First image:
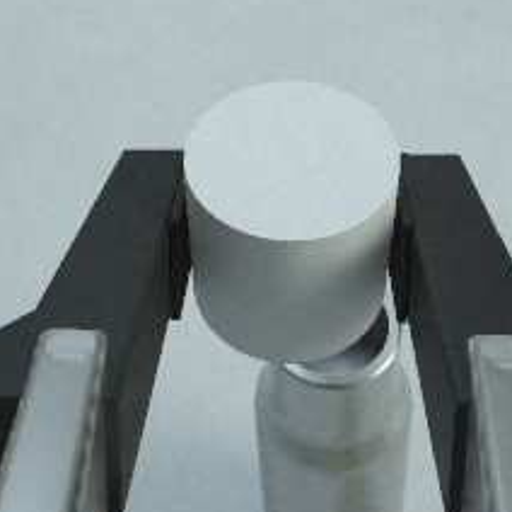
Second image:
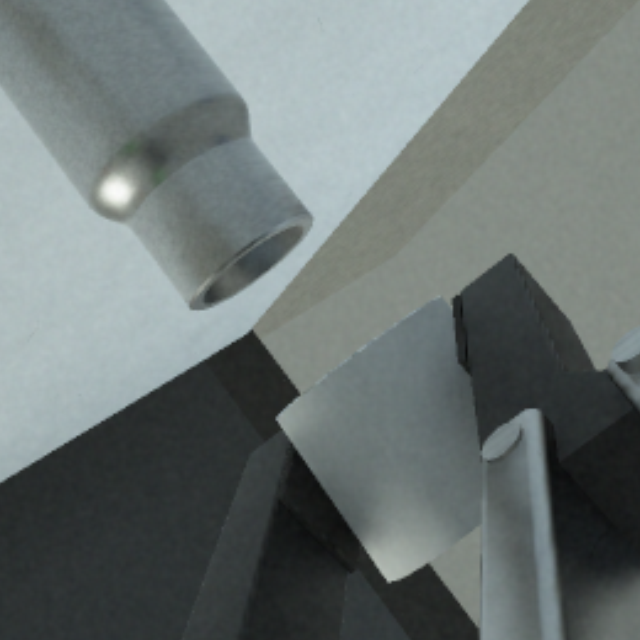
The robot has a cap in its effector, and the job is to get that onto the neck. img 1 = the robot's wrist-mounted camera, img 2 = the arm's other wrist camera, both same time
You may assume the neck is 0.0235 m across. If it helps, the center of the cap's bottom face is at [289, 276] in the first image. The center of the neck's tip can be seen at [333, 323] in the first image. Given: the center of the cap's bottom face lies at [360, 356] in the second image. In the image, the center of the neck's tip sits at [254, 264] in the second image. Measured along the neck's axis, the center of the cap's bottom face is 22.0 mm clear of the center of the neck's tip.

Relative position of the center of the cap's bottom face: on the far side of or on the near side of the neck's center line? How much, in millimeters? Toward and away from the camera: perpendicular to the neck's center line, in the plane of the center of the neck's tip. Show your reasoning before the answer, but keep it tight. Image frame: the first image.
The first image: leading end at [289, 276], neck at [333, 323]
The second image: leading end at [360, 356], neck at [254, 264]
Let g be the gap along the axis, d the offset away from the first image's camera, and s the offset to the right in the first image
s ≈ -6.8 mm
In the first image it looks 6.6 mm out along the axis: 0.56 g + 0.83 d + 0.03 s = 6.6
In the second image it looks 19.6 mm out along the axis: 0.98 g + 0.2 d + 0.08 s = 19.6
Solving: g = 21.9 mm, d = -6.6 mm
Final answer: 6.6 mm to the near side
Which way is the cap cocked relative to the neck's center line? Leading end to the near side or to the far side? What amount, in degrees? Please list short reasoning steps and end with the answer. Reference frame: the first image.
If it were straight, the cap would be seen about 37° from end-on
It's seen about 37° from end-on
Its back end leans 37 - 37 = 0°
Final answer: 0 degrees
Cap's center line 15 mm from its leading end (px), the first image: [291, 209]
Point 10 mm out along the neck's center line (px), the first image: [333, 286]
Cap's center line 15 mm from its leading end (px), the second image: [422, 443]
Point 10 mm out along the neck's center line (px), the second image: [293, 315]
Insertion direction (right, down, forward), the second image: [-0.63, -0.76, 0.17]
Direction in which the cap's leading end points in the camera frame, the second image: [-0.60, -0.78, 0.17]
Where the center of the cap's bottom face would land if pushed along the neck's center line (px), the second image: [268, 238]
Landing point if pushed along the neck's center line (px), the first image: [293, 361]
